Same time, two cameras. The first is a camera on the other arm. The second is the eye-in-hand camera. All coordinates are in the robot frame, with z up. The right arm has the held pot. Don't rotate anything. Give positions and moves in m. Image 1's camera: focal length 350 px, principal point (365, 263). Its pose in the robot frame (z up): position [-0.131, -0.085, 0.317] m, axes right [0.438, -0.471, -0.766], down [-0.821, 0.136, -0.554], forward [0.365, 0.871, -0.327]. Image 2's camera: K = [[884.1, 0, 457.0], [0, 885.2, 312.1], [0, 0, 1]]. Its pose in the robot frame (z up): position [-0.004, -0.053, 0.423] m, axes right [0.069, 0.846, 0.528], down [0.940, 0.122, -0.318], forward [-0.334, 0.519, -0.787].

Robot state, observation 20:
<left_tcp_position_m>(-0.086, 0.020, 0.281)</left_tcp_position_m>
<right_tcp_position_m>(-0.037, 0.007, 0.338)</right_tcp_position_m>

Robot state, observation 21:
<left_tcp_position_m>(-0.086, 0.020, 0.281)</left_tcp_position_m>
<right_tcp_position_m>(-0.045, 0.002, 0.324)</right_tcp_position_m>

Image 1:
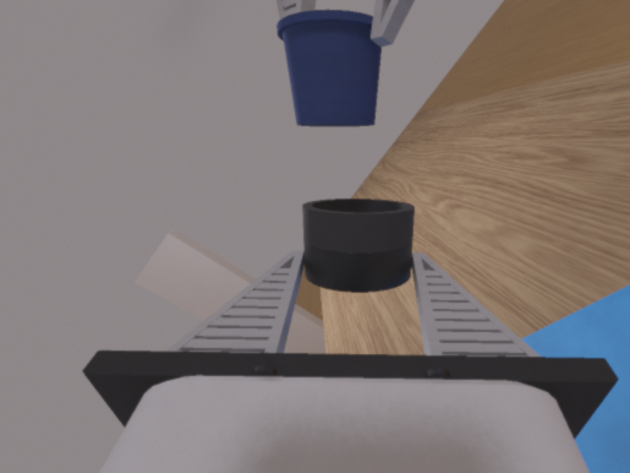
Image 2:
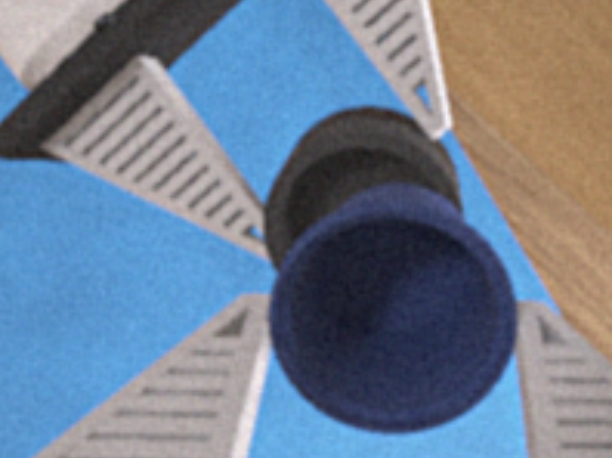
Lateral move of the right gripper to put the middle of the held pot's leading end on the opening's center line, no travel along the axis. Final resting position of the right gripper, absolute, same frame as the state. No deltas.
(-0.043, -0.003, 0.318)
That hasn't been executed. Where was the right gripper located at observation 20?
(-0.037, 0.007, 0.338)
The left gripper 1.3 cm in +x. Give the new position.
(-0.073, 0.020, 0.281)
